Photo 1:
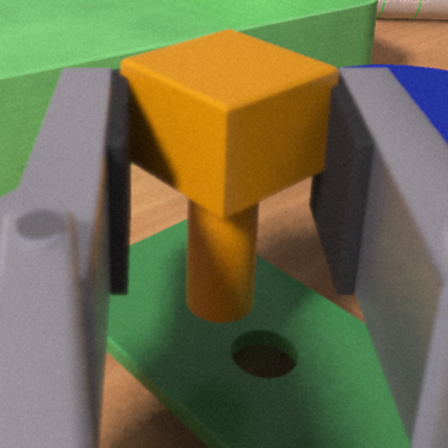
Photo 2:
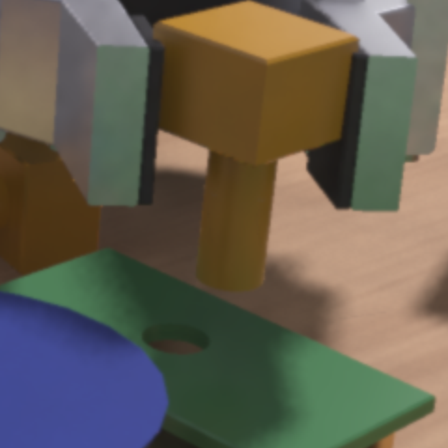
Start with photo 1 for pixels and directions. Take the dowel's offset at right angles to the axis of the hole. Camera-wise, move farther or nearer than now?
Farther
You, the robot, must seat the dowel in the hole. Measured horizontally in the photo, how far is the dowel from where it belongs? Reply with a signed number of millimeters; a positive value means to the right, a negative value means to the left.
-7.2 mm
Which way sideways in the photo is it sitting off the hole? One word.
left
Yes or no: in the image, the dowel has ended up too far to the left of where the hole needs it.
Yes
